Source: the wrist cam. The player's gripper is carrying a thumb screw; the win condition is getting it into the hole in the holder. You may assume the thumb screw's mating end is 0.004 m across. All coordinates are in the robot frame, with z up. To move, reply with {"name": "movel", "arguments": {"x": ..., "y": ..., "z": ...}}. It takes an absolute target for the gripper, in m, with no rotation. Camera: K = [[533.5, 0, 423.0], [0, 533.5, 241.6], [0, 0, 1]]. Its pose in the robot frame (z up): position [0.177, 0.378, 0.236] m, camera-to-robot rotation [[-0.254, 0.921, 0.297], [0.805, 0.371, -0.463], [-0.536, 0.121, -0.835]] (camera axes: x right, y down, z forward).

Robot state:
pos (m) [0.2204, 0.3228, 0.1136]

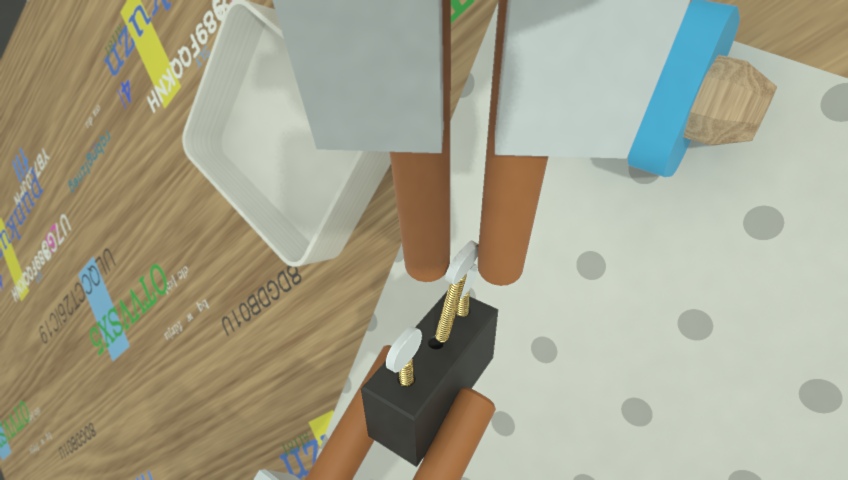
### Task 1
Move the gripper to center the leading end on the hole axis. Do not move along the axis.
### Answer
{"name": "movel", "arguments": {"x": 0.2213, "y": 0.3222, "z": 0.1154}}
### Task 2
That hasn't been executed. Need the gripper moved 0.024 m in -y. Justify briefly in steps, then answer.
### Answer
Now at [0.2204, 0.3228, 0.1136]
Move by [0.0000, -0.0240, 0.0000]
x: 0.2204 + 0.0000 = 0.2204
y: 0.3228 - 0.0240 = 0.2988
z: 0.1136 + 0.0000 = 0.1136
So: {"name": "movel", "arguments": {"x": 0.2204, "y": 0.2988, "z": 0.1136}}
